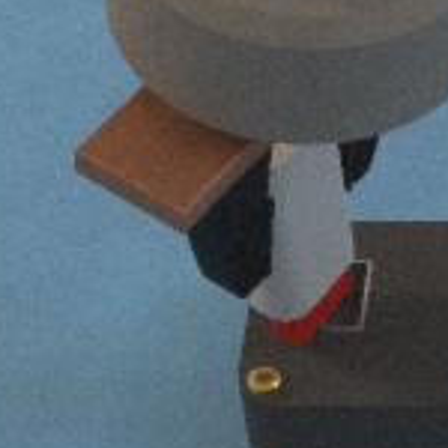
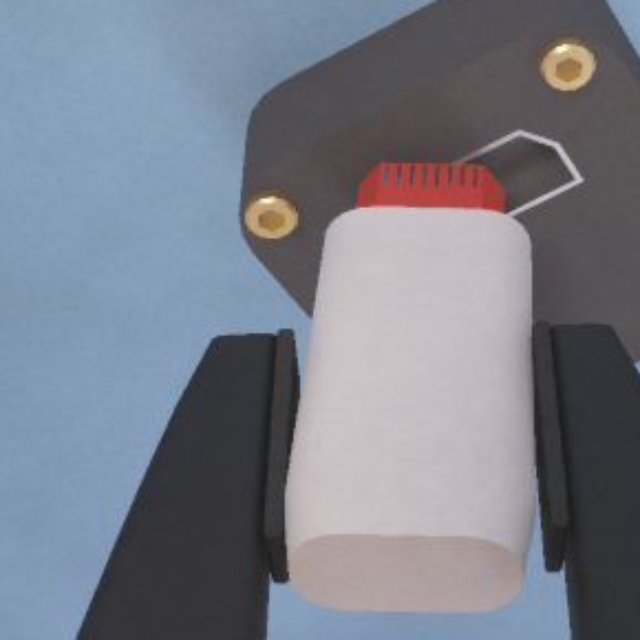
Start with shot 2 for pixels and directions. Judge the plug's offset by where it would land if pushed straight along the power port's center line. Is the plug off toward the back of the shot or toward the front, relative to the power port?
Toward the front
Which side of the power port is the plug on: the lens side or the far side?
the lens side
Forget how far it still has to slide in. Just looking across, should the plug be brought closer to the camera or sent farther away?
farther away
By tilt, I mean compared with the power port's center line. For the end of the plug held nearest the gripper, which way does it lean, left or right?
left
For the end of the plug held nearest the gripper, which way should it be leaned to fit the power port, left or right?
right
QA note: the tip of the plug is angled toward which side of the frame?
Right
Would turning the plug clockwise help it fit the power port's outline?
No.
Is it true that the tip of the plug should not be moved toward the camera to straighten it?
Yes
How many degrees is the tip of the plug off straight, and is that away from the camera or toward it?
3°, toward the camera
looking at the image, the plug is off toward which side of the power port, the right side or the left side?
the left side
